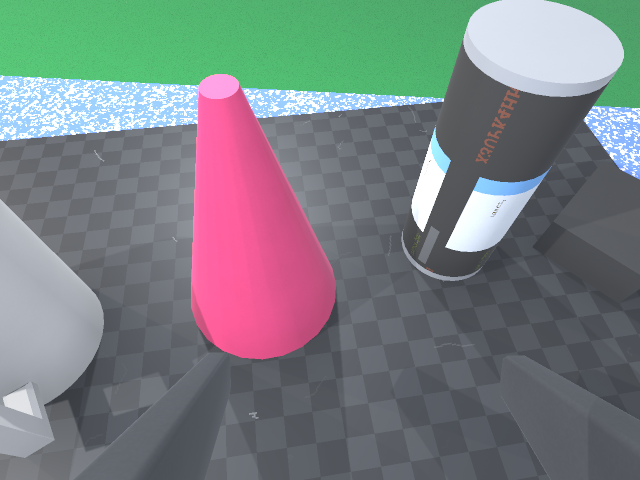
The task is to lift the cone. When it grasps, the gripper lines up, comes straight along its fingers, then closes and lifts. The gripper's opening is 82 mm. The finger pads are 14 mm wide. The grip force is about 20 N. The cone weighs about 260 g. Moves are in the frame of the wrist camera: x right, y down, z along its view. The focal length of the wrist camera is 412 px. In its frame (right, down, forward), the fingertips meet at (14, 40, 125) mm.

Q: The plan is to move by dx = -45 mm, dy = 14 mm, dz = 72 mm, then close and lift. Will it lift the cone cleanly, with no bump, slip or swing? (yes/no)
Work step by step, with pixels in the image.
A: Open fingertips: (168, 353) and (340, 355)
Their height above the table: 21 mm
Way in: clear.
Between the pads: nothing. They close 7 mm short of it.
Answer: no
